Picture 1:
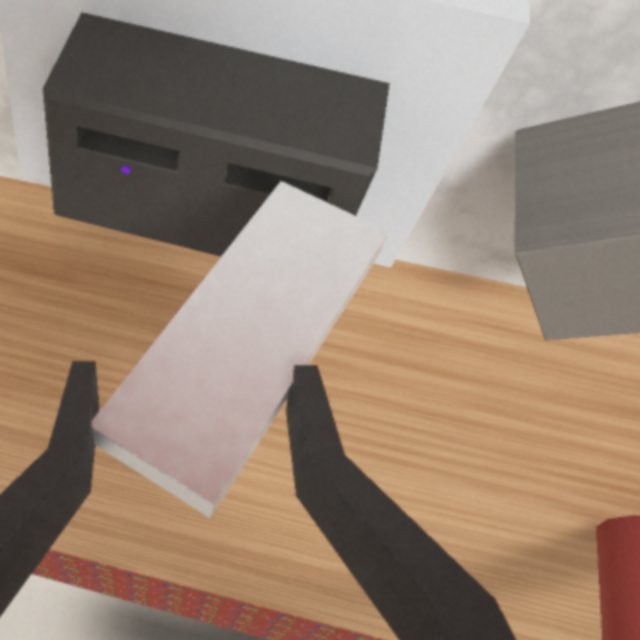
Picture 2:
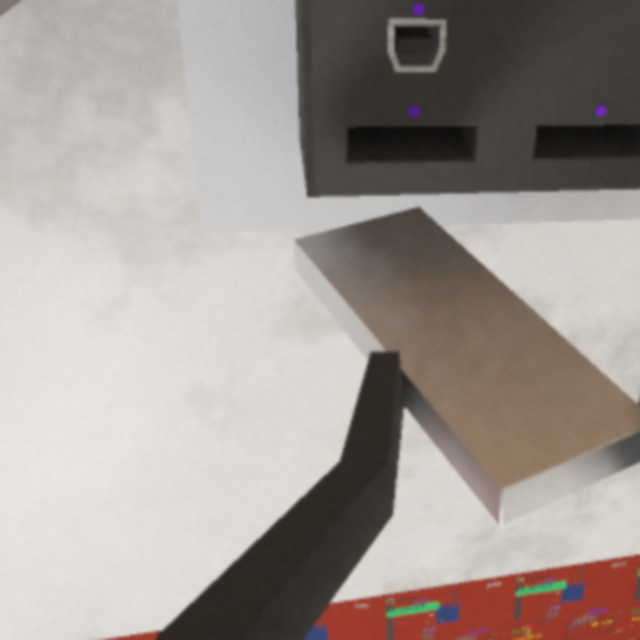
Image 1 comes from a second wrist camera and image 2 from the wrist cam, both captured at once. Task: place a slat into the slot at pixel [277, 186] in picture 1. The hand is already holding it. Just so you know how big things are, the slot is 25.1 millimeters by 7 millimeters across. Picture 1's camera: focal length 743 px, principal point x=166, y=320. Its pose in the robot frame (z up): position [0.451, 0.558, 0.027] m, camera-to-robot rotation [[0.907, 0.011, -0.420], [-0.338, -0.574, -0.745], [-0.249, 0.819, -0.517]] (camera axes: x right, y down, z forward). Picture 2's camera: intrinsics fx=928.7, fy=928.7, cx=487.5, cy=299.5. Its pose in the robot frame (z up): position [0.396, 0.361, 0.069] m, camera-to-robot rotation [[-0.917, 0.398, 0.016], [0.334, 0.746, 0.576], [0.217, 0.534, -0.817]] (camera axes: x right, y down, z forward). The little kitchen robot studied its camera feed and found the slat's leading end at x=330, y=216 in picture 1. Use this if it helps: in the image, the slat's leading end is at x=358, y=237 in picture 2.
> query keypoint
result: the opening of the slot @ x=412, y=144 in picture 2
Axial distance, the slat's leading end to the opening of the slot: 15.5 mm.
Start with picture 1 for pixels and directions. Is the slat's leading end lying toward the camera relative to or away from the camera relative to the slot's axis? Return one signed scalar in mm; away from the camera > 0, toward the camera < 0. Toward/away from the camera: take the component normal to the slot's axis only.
-10.5
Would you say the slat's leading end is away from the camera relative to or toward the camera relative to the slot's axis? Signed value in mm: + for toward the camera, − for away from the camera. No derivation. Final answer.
10.5
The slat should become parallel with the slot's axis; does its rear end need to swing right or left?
Right
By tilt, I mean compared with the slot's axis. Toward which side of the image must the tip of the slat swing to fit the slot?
Left
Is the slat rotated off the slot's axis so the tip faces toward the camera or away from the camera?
Away
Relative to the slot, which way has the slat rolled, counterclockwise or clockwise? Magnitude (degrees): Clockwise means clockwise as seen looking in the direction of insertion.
Counterclockwise, 4°
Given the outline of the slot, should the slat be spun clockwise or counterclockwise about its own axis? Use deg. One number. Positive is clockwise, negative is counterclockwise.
4
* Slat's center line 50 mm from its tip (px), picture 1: x=207, y=390
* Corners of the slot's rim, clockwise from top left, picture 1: x=228, y=163, x=333, y=189, x=326, y=208, x=224, y=184
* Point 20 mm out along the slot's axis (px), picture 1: x=262, y=251
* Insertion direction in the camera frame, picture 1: [0.25, -0.82, 0.52]
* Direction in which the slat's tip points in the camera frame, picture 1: [0.55, -0.69, 0.47]
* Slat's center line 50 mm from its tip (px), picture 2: x=505, y=392
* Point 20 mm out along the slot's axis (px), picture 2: x=430, y=189
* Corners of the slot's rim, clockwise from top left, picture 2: x=346, y=127, x=477, y=126, x=475, y=159, x=347, y=162
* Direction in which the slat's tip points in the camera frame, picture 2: [-0.52, -0.49, 0.70]
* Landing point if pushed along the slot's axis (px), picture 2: x=350, y=199
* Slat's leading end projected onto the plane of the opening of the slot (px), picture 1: x=340, y=164
